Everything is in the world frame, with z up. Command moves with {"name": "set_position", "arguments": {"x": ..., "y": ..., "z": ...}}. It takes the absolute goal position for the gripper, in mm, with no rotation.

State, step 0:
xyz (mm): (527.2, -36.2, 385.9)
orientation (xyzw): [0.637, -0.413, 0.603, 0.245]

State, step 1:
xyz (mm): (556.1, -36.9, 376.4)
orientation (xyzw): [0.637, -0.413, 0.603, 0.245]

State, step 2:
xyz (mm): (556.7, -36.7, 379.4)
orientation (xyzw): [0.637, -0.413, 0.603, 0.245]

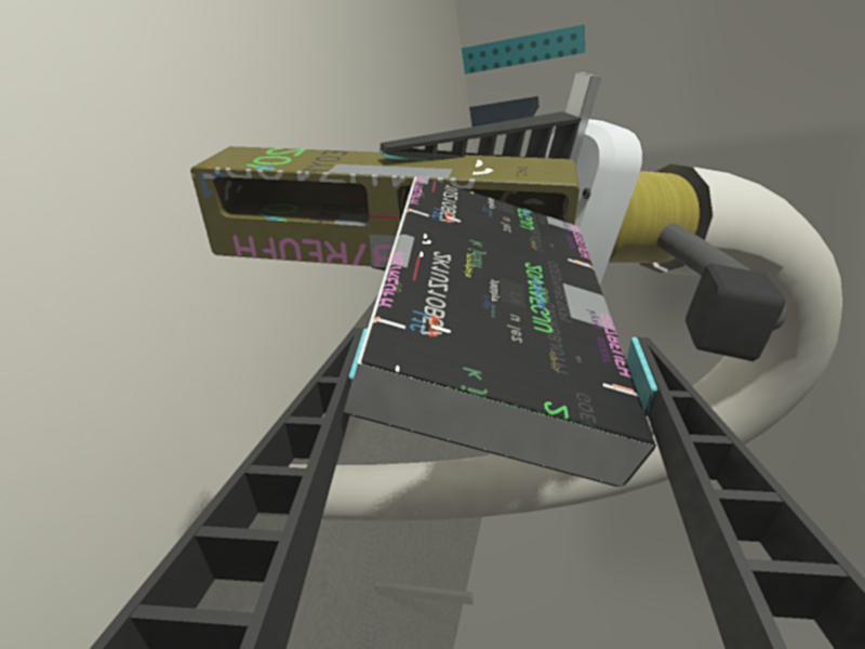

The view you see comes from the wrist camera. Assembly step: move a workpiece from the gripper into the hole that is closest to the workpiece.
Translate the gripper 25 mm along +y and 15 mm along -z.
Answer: {"name": "set_position", "arguments": {"x": 556.7, "y": -11.7, "z": 364.4}}
